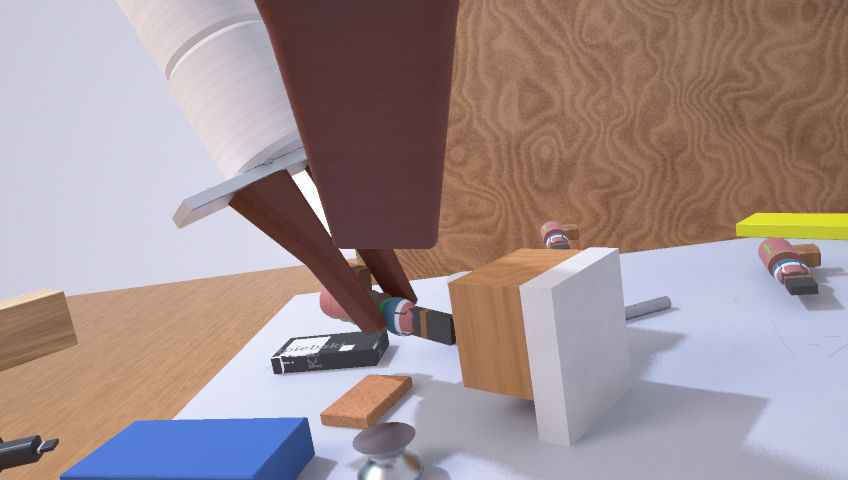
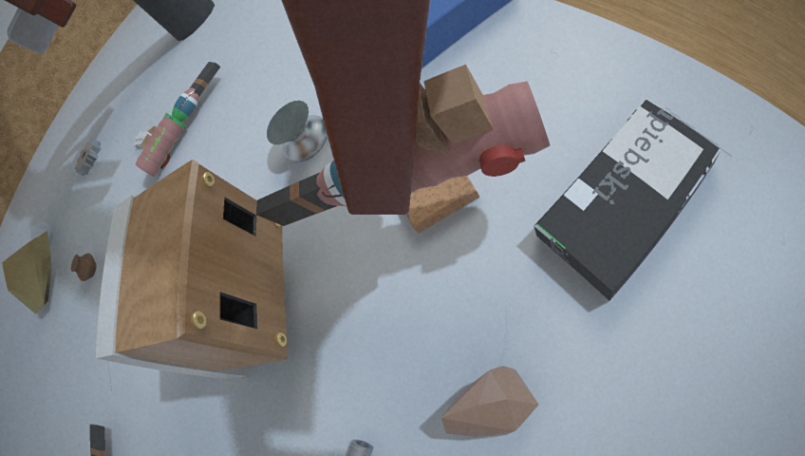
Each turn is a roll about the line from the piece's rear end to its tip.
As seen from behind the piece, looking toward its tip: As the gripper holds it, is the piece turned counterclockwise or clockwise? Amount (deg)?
14° counterclockwise

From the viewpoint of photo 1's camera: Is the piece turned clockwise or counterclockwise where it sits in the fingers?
clockwise
